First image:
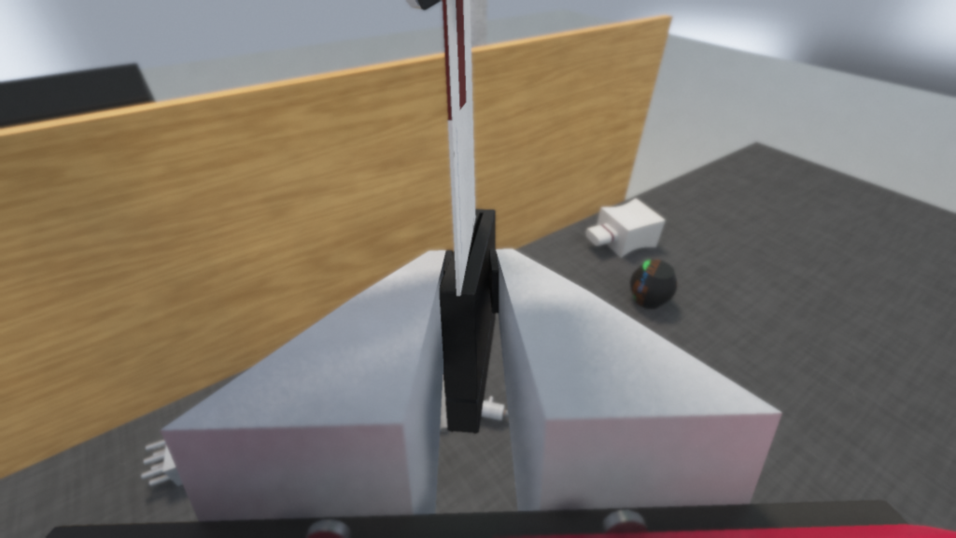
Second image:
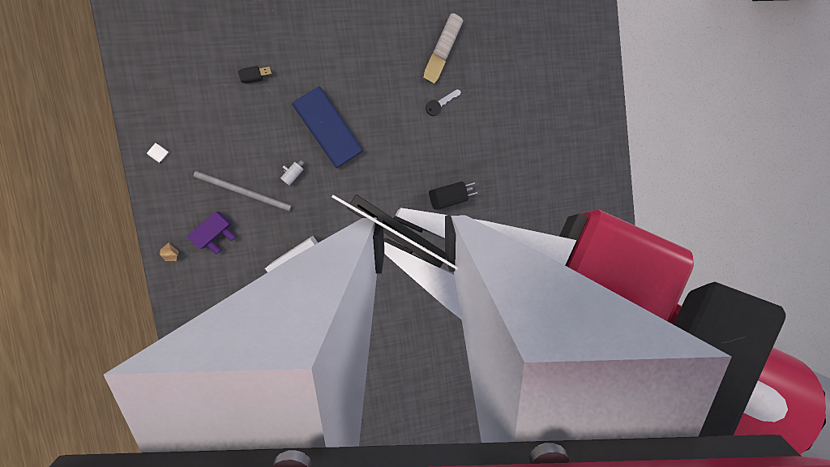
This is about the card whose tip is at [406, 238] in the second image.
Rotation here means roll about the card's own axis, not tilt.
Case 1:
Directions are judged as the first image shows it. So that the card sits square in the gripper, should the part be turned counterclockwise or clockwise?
counterclockwise
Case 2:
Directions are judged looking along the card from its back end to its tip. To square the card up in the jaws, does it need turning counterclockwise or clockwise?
counterclockwise
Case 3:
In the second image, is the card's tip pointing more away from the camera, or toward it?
away
